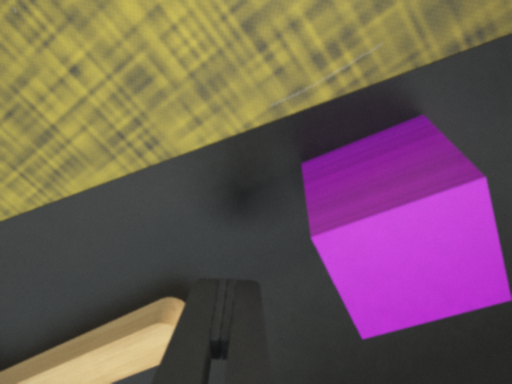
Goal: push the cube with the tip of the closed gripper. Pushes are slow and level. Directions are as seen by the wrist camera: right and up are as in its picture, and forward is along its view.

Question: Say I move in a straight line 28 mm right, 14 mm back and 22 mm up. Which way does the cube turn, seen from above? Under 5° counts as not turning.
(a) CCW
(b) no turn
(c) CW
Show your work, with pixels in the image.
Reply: The push goes from (228, 288) to (337, 215).
In the image, it goes mostly right.
The center of mass is at (393, 223). Projected to the push's height, it's at (397, 231).
The push's line passes above the center of mass.
Pushing right, above the center of mass, turns it clockwise.
Answer: c

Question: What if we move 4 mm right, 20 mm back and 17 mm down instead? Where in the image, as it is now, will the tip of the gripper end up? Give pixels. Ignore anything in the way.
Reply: (241, 382)

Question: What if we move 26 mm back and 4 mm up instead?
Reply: (219, 299)

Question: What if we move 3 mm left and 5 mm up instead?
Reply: (219, 271)
